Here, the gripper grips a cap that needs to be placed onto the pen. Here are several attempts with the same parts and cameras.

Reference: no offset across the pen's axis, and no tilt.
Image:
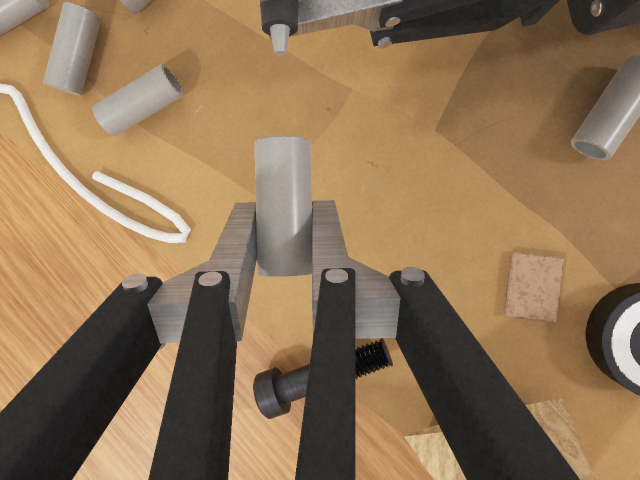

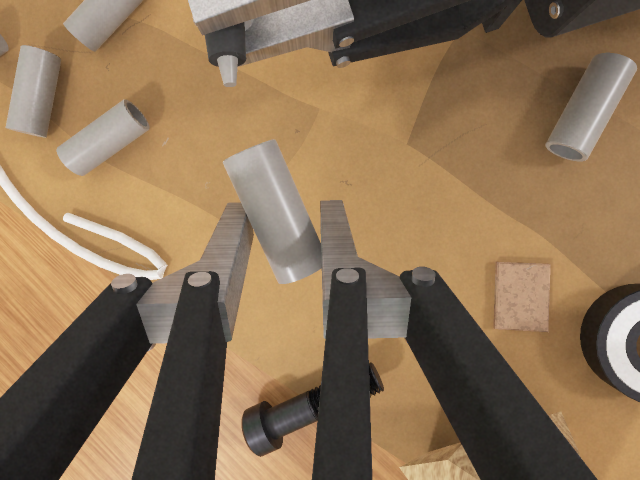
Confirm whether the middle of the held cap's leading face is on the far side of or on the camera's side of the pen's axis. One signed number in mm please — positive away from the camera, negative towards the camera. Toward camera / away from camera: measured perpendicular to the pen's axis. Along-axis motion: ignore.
1
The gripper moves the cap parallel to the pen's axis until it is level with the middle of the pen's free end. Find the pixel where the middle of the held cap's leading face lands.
(242, 85)

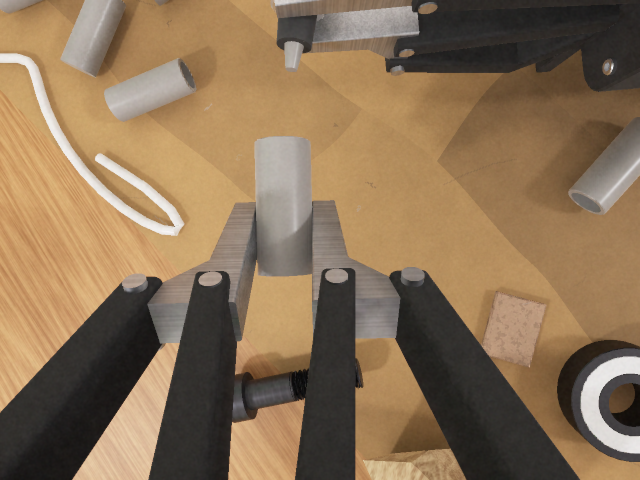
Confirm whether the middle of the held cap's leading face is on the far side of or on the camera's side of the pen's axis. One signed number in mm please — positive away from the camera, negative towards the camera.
-1
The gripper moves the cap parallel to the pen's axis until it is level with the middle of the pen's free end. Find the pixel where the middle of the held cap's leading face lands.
(291, 67)

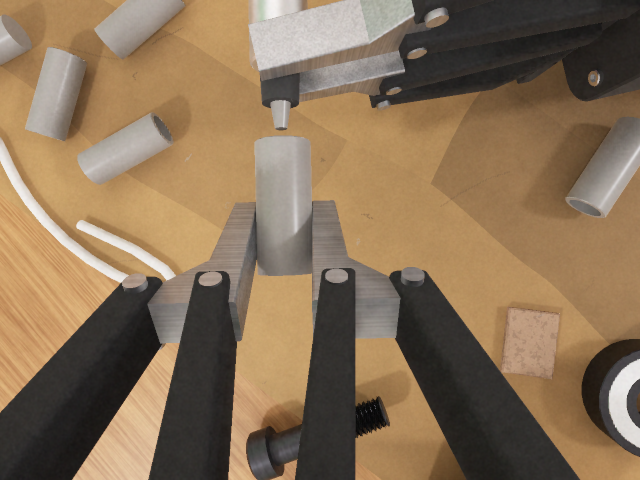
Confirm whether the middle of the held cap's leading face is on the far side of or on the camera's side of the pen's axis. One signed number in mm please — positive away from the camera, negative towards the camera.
4
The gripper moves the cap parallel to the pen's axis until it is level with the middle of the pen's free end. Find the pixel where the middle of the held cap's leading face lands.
(282, 132)

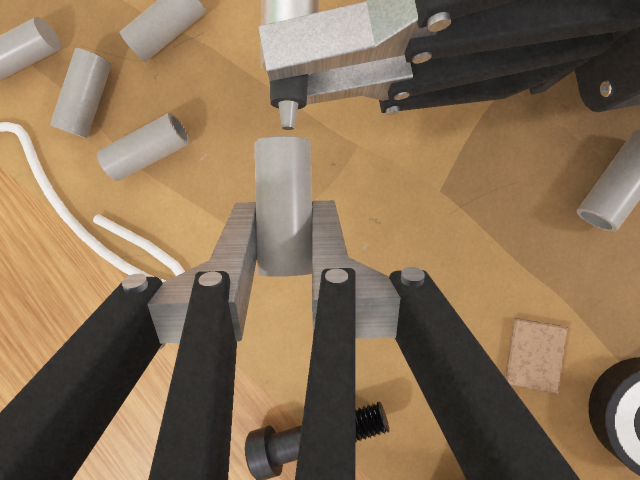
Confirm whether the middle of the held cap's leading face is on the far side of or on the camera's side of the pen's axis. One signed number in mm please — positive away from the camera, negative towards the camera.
1
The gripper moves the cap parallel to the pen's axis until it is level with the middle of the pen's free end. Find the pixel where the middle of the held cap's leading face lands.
(282, 129)

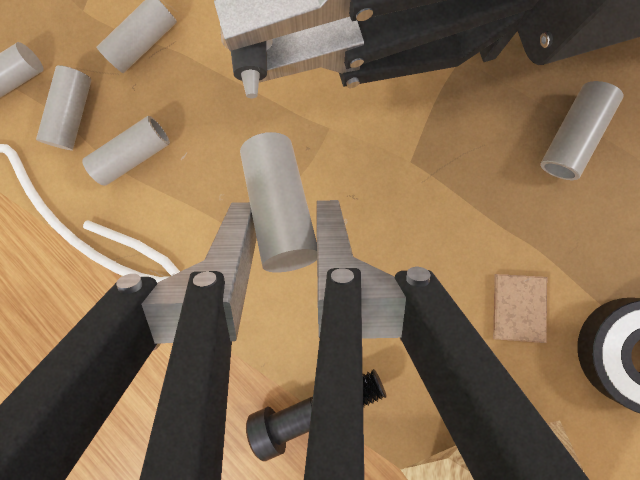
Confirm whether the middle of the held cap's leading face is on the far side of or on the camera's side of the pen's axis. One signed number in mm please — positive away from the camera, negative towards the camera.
1
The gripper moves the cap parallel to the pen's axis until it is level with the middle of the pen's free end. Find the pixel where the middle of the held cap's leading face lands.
(262, 97)

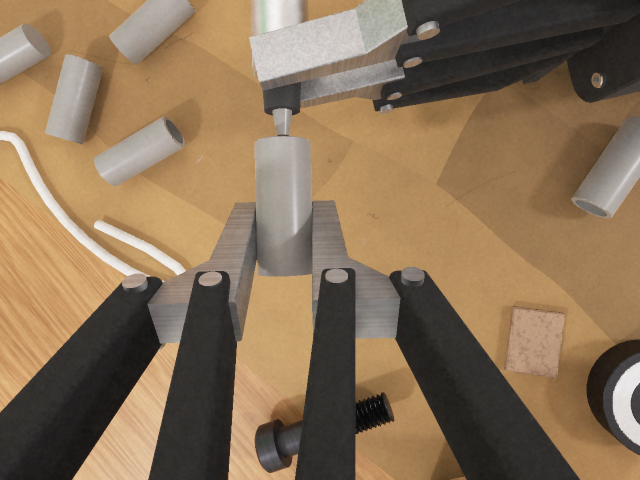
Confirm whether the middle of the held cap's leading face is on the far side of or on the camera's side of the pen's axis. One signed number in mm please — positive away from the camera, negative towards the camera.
0
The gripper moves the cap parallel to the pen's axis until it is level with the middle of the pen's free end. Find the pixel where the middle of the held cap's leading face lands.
(282, 135)

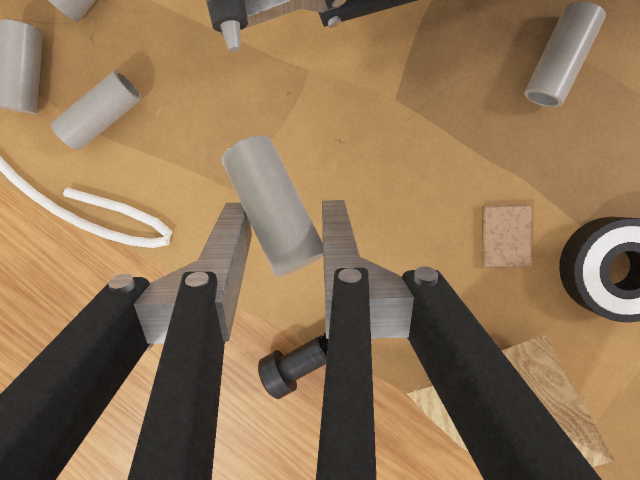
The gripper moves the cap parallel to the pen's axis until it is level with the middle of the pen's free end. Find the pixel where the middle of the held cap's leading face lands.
(228, 50)
